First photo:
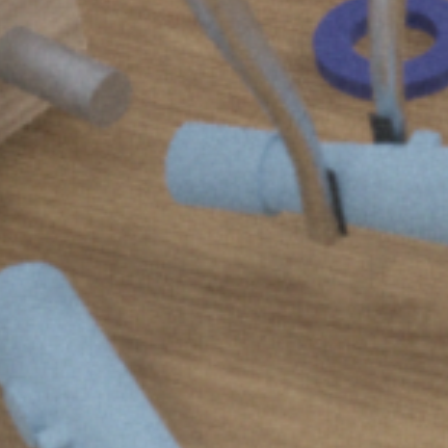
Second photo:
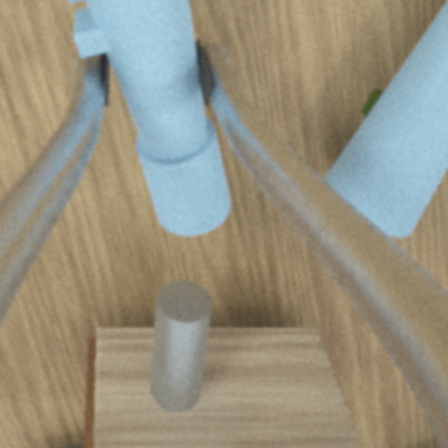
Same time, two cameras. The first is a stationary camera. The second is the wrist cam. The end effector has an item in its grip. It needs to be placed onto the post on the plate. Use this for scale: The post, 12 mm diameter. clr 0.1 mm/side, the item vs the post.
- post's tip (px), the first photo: (110, 100)
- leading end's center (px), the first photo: (186, 163)
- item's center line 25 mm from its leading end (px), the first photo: (301, 177)
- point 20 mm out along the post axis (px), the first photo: (184, 135)
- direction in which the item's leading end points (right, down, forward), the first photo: [-0.92, -0.11, 0.39]
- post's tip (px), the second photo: (184, 300)
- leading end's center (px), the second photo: (193, 207)
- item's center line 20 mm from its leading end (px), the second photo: (174, 135)
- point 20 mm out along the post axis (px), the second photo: (191, 227)
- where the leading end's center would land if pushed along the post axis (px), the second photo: (186, 279)
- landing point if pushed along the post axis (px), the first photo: (111, 126)

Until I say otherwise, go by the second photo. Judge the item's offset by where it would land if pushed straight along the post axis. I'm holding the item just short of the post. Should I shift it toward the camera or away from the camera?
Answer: I should shift it toward the camera.

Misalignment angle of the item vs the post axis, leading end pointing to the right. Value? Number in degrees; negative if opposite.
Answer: 15

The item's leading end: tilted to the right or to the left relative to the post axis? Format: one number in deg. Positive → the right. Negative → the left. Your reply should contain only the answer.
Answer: 15

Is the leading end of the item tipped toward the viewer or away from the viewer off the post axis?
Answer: away

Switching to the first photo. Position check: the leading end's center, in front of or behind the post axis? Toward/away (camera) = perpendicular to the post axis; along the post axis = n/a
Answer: behind

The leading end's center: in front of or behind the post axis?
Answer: behind
